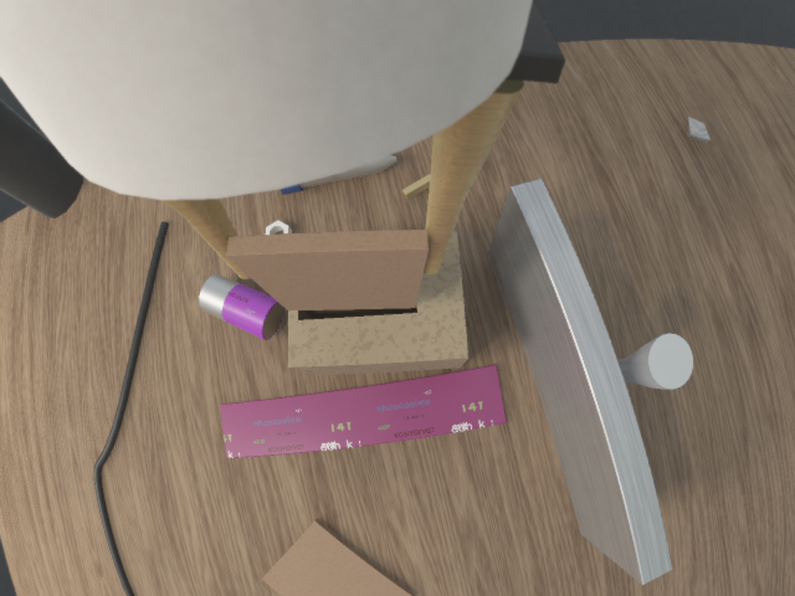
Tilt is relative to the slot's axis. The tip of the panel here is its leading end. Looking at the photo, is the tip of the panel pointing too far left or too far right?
It's pointing too far left.
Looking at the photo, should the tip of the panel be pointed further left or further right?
It should be pointed further right.
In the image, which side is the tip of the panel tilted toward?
Left
